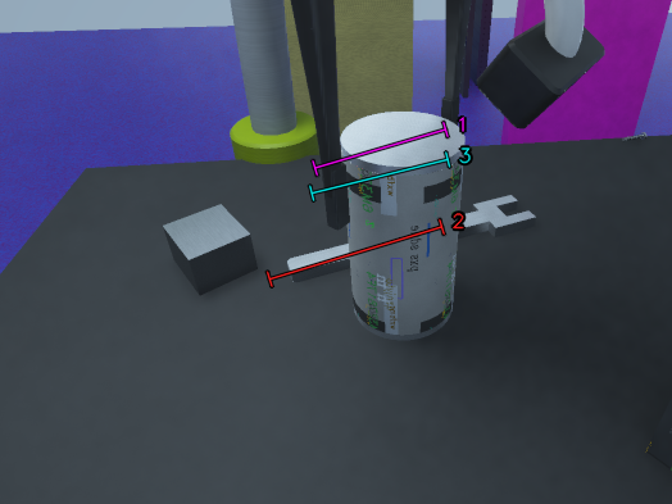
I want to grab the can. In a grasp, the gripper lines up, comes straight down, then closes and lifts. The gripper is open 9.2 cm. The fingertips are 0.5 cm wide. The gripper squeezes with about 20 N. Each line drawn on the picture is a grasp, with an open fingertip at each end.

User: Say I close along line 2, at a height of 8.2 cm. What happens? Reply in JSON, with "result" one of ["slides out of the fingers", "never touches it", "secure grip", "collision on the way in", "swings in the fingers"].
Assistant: {"result": "collision on the way in"}
